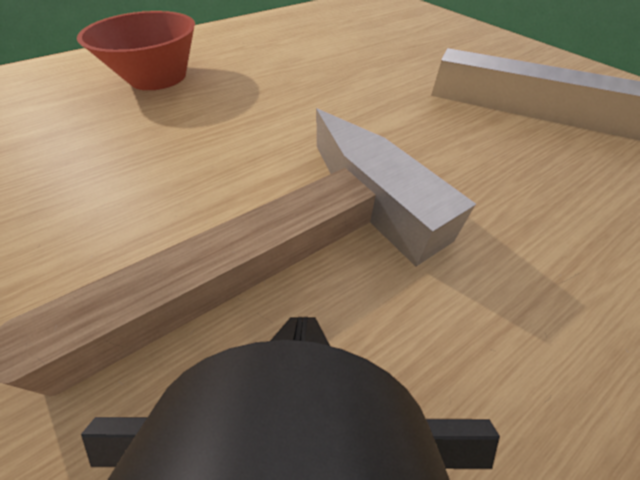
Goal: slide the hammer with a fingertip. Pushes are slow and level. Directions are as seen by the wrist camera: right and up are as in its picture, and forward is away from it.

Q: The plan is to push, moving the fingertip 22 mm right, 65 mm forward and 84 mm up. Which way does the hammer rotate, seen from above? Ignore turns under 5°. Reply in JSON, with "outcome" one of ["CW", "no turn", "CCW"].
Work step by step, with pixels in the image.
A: The push goes from (303, 326) to (341, 169).
In the image, it goes mostly up.
The center of mass is at (370, 190). Projected to the push's height, it's at (368, 202).
The push's line passes left of the center of mass.
Pushing up, left of the center of mass, turns it clockwise.
Answer: {"outcome": "CW"}
